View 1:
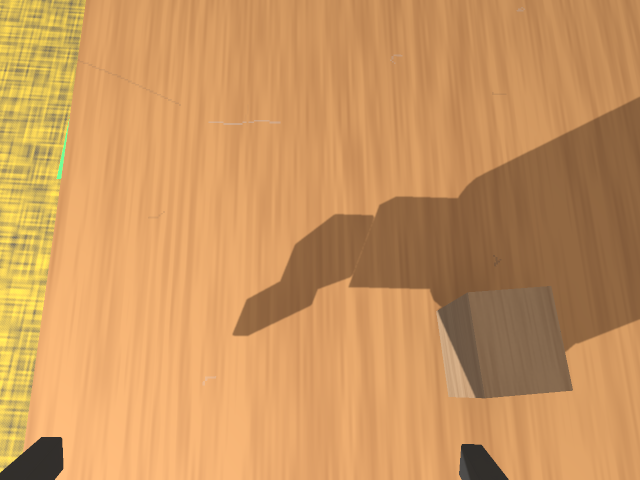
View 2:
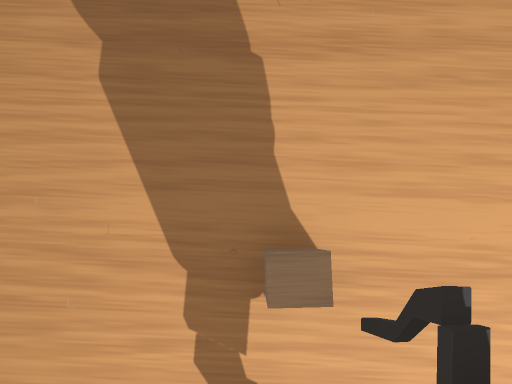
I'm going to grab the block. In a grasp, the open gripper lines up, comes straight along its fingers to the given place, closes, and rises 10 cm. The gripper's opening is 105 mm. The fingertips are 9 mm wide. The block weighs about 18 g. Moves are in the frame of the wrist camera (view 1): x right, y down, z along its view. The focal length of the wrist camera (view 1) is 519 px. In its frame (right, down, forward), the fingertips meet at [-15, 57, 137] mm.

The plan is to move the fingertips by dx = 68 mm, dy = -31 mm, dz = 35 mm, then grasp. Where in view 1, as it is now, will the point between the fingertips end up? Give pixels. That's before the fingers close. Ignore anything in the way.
[479, 318]

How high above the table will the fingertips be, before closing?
18 mm

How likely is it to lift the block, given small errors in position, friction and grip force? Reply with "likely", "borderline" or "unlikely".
likely
